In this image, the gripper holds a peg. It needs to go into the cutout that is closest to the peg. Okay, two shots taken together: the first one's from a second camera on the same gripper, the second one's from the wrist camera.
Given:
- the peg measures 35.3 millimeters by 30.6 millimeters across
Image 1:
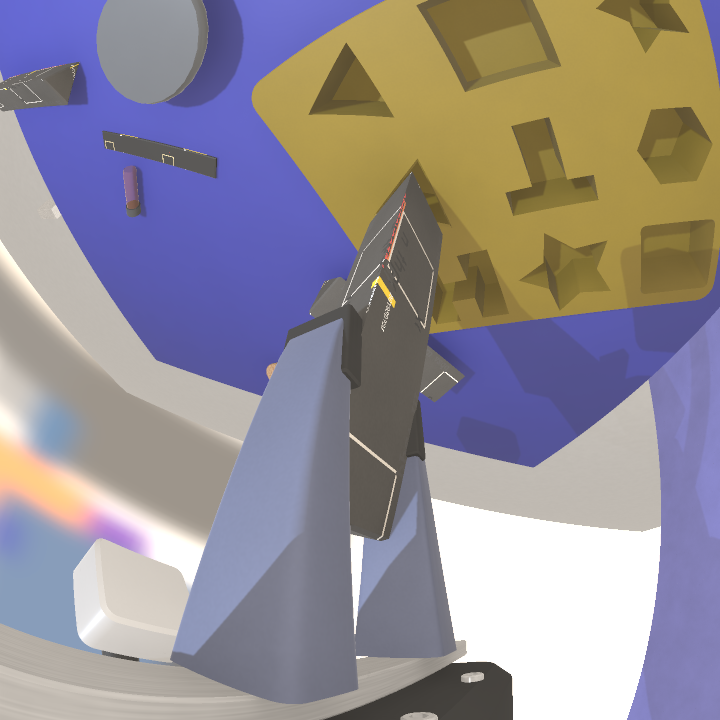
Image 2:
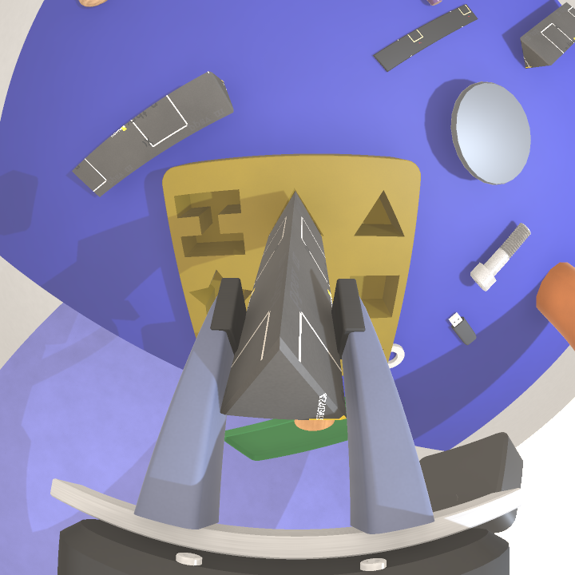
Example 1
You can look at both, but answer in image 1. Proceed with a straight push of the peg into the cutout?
No. Tilt the peg's tail end 3° to the left, pivoting on its tip. Move the peg 1.4 mm to the right and 1.3 mm nearer to the camera. Then slide it straight in.
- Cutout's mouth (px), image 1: (414, 201)
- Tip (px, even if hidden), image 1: (408, 209)
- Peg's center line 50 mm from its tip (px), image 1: (388, 279)
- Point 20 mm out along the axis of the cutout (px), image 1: (406, 222)
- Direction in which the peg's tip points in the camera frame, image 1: [0.24, -0.81, 0.53]
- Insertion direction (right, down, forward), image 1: [0.28, -0.80, 0.53]
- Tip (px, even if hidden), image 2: (295, 221)
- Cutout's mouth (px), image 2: (295, 221)
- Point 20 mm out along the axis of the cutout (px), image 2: (295, 230)
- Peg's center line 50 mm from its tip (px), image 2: (292, 253)
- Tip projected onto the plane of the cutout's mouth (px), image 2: (295, 218)
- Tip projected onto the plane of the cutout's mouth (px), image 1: (411, 202)
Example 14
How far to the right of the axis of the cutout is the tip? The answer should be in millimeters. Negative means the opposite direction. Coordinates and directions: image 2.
0.0
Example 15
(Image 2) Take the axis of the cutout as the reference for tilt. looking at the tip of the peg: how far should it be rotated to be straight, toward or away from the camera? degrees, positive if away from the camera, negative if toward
+2°
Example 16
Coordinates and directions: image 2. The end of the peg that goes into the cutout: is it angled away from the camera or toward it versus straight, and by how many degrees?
Toward the camera, 2°
